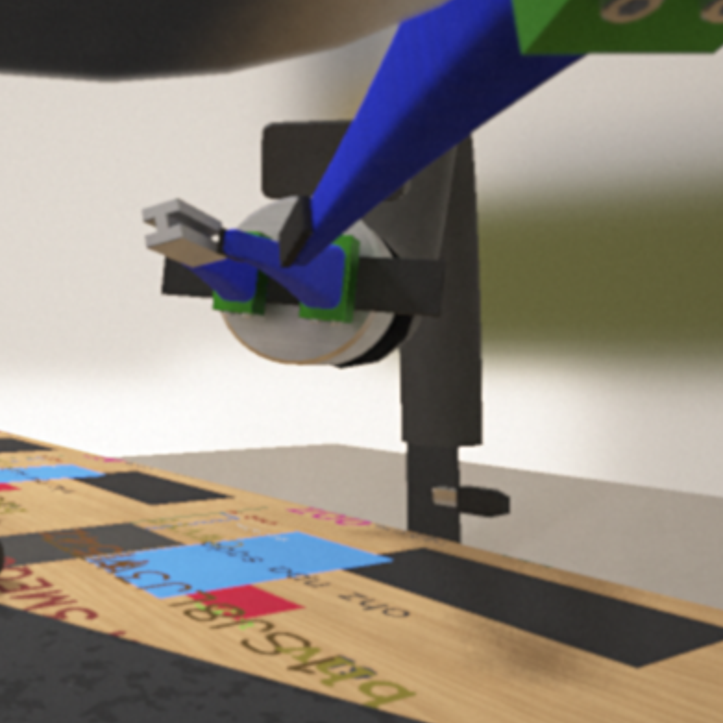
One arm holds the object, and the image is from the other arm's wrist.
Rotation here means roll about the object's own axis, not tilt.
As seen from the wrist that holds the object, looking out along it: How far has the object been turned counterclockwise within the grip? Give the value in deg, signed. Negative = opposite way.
-16.0

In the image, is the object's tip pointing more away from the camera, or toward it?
Toward
